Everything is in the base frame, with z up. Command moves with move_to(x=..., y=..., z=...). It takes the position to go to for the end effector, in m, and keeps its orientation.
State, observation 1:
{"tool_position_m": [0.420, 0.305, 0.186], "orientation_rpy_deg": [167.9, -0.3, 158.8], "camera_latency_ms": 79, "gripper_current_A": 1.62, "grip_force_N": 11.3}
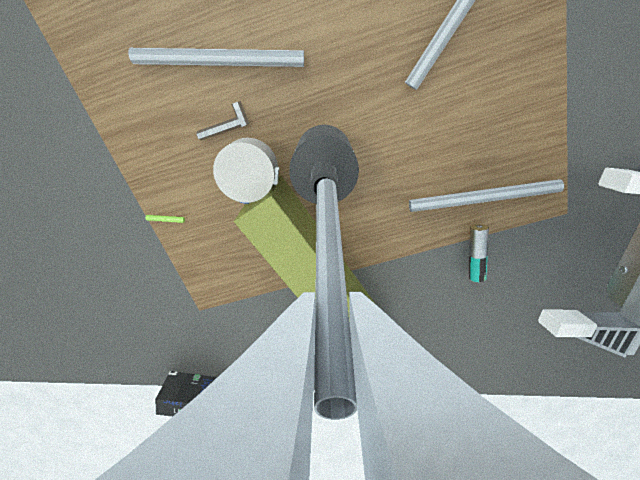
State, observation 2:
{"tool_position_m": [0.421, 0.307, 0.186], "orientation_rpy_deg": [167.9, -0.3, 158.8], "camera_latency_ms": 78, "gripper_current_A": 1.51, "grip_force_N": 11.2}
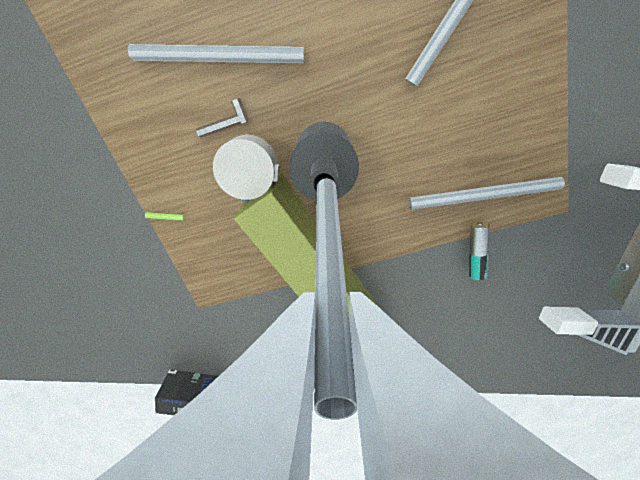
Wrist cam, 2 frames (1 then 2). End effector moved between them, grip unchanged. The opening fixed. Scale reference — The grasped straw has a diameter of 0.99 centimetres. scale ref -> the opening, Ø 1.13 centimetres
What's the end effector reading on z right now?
0.186 m

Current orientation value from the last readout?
[167.9, -0.3, 158.8]

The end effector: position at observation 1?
[0.420, 0.305, 0.186]
